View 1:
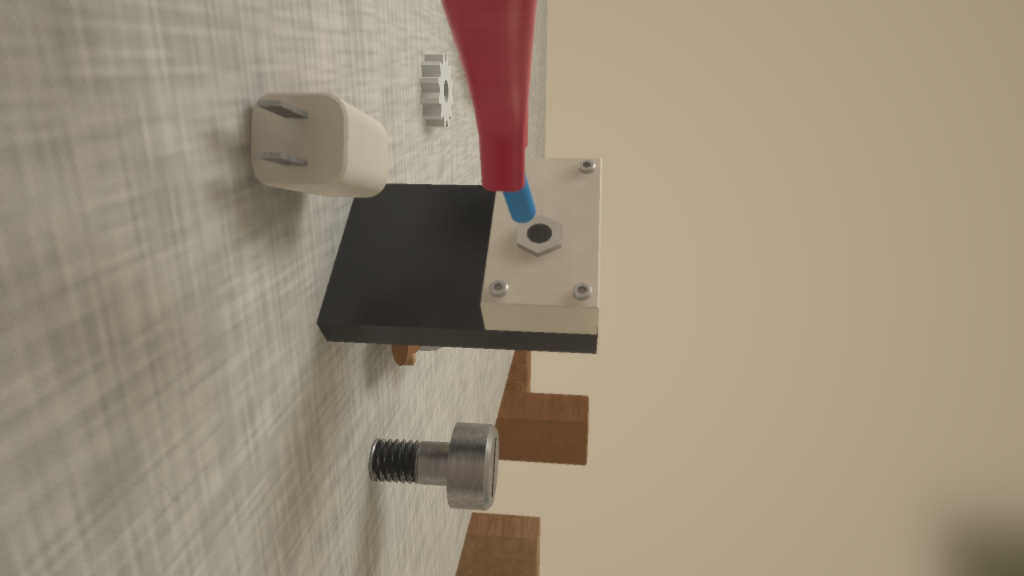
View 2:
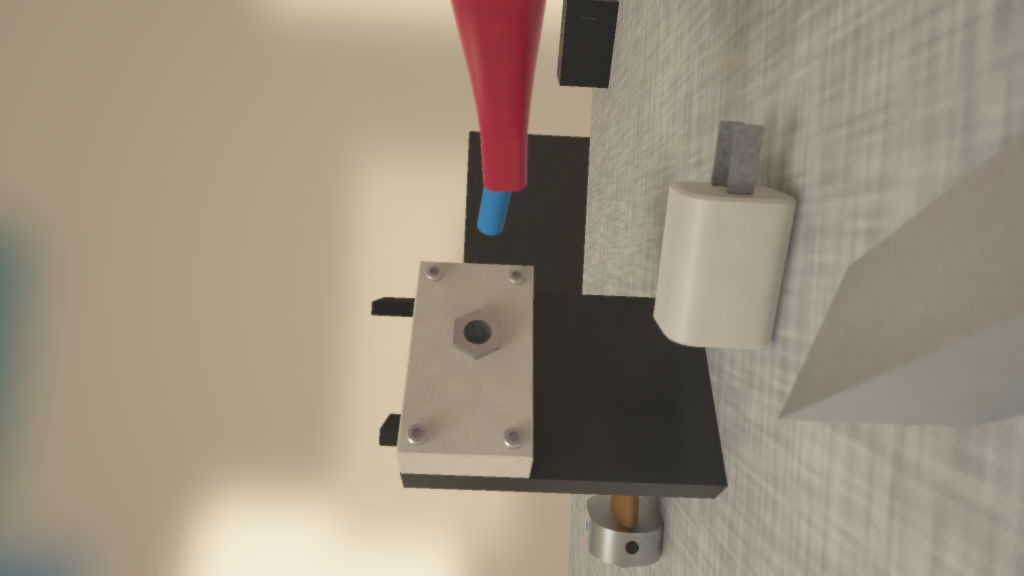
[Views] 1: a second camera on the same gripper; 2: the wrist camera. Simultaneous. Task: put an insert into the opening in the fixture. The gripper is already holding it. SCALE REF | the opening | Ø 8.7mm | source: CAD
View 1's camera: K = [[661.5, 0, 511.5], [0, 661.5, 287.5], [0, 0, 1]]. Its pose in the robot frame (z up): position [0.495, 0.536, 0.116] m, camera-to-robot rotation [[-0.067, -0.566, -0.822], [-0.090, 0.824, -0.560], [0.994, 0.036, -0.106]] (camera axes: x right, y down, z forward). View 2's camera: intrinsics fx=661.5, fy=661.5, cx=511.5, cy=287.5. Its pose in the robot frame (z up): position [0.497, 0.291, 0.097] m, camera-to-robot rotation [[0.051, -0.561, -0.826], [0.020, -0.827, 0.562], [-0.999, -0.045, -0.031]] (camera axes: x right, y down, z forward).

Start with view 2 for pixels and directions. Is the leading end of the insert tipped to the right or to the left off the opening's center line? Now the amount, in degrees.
7° left

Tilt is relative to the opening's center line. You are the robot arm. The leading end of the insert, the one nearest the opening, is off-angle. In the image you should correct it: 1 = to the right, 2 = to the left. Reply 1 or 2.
1

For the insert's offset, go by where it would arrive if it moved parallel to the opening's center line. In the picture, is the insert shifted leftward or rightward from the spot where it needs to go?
It's shifted rightward.

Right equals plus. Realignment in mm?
-3 mm

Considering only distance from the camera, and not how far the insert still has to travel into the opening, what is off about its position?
It is too far from the camera

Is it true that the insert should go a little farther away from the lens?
No

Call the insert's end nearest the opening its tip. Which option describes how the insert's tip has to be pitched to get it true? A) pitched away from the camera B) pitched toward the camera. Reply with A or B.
A

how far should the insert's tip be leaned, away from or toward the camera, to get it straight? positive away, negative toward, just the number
+7°
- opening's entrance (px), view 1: (539, 233)
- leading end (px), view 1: (523, 212)
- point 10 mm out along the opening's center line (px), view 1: (538, 213)
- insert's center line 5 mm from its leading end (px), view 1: (520, 202)
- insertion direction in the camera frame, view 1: [0.07, 0.57, 0.82]
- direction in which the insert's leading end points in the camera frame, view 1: [0.20, 0.46, 0.86]
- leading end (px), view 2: (490, 226)
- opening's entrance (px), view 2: (477, 331)
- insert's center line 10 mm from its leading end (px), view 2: (495, 199)
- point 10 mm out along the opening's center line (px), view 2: (477, 314)
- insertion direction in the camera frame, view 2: [-0.05, 0.56, 0.83]
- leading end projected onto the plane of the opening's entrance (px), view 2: (487, 286)
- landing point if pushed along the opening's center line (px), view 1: (528, 273)

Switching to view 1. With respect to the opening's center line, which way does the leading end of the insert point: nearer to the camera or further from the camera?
further

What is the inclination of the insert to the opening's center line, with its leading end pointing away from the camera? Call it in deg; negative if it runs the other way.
6
